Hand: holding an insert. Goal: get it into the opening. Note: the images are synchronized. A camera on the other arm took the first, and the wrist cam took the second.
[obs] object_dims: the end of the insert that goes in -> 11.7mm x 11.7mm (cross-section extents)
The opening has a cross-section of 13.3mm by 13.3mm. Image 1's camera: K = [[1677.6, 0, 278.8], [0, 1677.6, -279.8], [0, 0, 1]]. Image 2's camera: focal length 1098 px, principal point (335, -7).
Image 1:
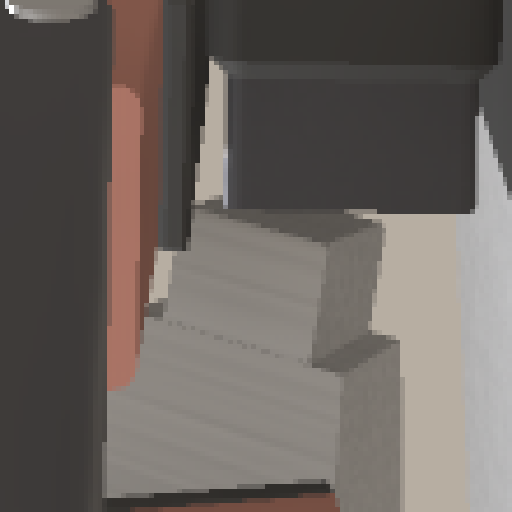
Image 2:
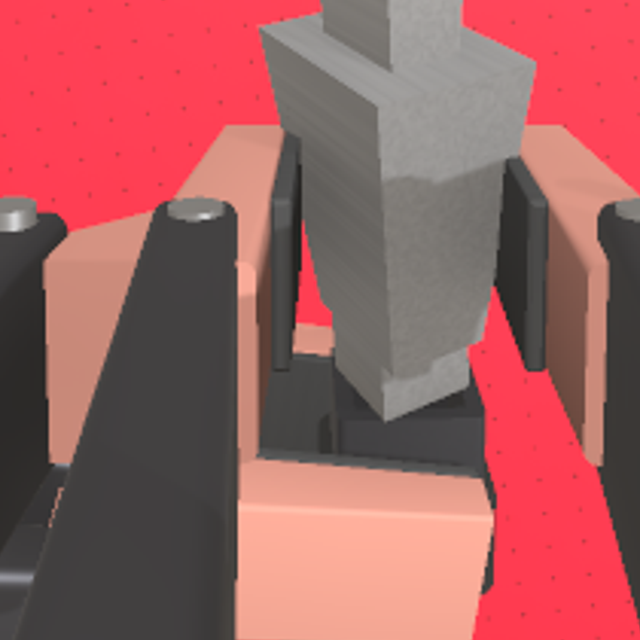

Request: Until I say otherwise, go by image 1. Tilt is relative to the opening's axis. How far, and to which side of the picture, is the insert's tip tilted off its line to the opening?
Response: 8° to the right
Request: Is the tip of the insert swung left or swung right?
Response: It's swung right.
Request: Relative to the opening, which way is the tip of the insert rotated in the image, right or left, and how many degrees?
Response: Right, 8 degrees
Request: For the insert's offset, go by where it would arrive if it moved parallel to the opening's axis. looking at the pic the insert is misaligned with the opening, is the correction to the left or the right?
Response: to the right
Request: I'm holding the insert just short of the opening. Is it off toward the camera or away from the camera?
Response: It's off toward the camera.
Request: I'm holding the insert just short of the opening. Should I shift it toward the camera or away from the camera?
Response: I should shift it away from the camera.
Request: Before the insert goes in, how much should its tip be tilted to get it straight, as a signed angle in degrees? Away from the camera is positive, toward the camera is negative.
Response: -4°
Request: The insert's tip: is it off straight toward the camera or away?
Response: Away, by 4°.
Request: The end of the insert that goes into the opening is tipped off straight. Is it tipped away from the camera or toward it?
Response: away
